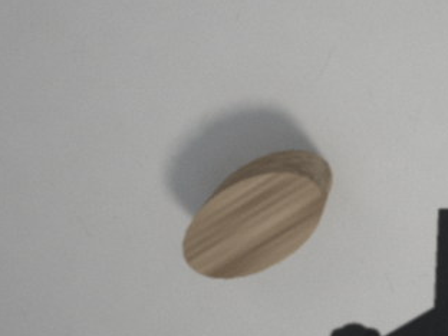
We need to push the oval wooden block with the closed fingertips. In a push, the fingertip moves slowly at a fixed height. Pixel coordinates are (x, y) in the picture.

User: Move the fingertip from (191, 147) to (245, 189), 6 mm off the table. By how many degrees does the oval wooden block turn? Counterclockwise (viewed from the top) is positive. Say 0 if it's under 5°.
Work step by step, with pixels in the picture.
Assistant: In the picture, it goes mostly right.
The center of mass is at (260, 212). Projected to the push's height, it's at (264, 205).
The push's line passes through the center of mass.
Pushing right, through the center of mass, slides it with almost no turn.
Answer: 0
